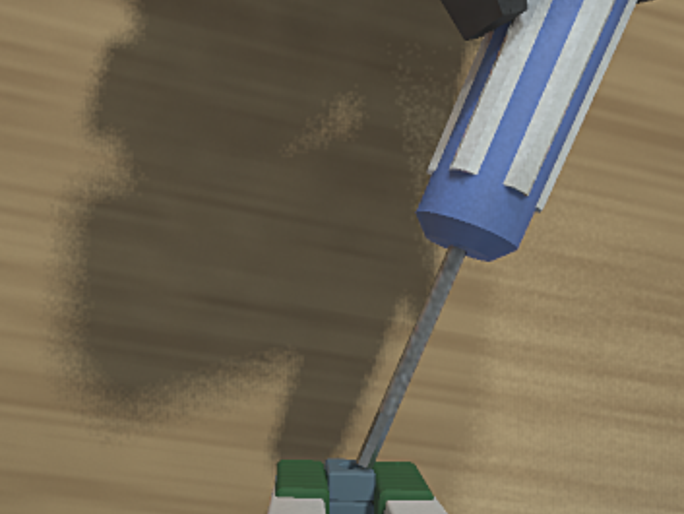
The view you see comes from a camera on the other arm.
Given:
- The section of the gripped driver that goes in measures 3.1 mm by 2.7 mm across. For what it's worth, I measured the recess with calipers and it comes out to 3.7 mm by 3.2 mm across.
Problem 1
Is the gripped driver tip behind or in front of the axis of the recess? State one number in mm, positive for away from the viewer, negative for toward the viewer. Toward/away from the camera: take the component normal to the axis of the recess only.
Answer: -1.4
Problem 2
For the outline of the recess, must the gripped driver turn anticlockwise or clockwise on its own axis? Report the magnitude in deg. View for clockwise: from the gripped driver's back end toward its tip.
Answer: Unclear from this view: probably between 44.0° clockwise and 6.0° anticlockwise. I'd look again from closer, or from another side.
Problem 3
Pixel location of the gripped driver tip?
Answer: (363, 465)
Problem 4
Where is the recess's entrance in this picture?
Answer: (349, 465)
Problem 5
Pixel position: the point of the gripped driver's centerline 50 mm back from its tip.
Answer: (483, 191)
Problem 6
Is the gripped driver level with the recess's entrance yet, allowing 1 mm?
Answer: yes
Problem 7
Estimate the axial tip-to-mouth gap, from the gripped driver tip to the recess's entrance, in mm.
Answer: 0.6 mm
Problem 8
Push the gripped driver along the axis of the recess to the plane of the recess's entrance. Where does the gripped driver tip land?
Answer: (363, 468)
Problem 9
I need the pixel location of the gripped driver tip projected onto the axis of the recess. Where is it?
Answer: (349, 462)
